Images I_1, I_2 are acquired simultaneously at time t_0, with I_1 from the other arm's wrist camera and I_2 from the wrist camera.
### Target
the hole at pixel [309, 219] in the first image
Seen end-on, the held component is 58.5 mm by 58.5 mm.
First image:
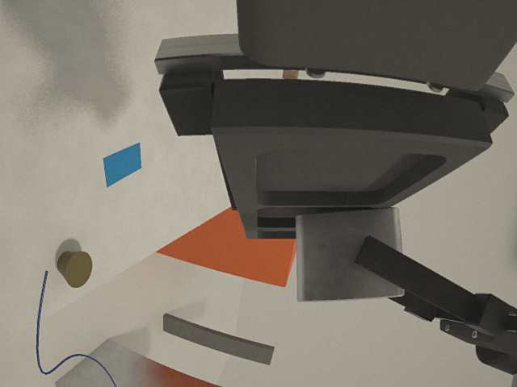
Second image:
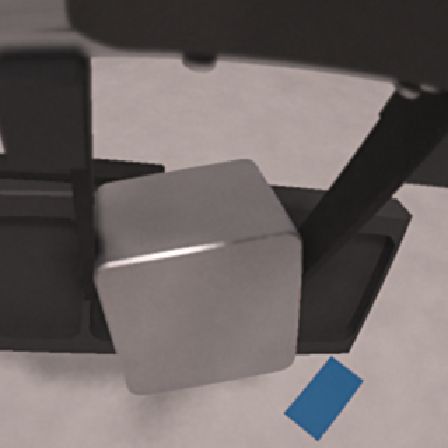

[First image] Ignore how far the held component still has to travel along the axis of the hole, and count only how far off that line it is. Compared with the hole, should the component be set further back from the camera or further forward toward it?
Further forward
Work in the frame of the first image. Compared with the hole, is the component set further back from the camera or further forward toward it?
Further back
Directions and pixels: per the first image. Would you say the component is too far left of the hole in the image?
No
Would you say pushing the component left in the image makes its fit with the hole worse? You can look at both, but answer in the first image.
No
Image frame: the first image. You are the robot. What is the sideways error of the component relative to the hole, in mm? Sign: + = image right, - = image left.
+22.8 mm
